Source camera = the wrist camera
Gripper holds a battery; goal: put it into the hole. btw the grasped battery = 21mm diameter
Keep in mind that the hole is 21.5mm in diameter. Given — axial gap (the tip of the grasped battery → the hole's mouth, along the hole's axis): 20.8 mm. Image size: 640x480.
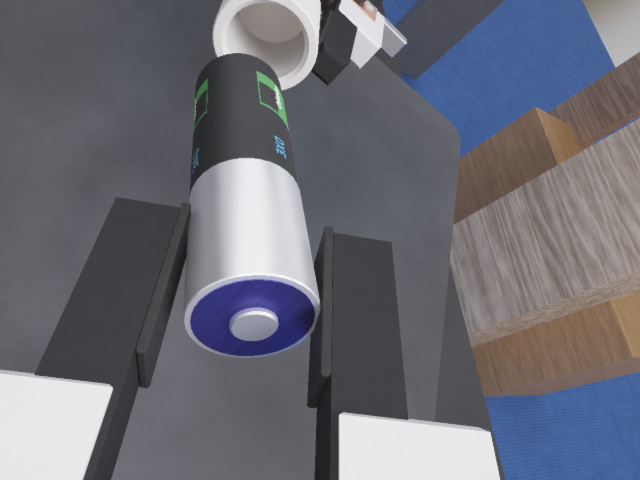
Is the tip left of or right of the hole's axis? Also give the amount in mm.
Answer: 3.6 mm left
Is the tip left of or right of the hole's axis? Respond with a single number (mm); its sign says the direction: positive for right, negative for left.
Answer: -3.6
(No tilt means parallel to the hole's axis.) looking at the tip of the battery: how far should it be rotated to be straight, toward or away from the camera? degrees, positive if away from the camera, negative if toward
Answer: -4°
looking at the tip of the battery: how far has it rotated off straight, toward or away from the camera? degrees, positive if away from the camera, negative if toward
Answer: +4°
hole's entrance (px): (265, 45)
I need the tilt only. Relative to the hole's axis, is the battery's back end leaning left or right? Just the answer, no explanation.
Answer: right
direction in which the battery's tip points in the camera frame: [-0.14, -0.70, 0.70]
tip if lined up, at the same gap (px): (256, 83)
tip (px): (238, 93)
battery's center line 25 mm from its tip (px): (242, 151)
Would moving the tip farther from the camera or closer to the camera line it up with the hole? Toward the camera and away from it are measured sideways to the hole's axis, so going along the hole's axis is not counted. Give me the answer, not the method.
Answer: closer
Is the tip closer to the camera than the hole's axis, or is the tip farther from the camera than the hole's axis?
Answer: farther
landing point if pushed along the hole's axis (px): (249, 54)
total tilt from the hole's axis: 10°
